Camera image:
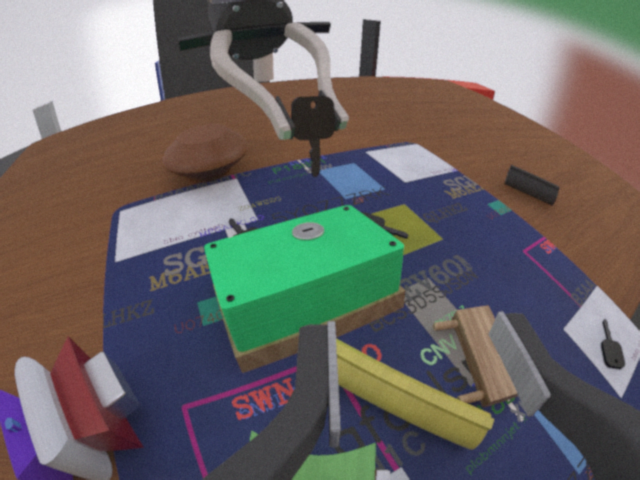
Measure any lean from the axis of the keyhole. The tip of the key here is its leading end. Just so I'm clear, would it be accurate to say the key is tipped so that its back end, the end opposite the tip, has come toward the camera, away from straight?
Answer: No
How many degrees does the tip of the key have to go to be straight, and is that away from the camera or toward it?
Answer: 5°, away from the camera
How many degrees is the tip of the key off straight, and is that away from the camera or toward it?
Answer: 5°, toward the camera
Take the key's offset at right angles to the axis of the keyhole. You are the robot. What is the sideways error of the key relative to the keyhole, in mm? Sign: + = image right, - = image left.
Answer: +6 mm
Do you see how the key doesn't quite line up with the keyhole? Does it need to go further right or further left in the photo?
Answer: It needs to go further left.
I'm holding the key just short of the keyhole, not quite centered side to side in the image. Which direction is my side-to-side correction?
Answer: Leftward.
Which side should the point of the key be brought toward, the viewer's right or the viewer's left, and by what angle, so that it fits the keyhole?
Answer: The viewer's right, 3°
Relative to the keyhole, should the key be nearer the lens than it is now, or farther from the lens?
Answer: Nearer
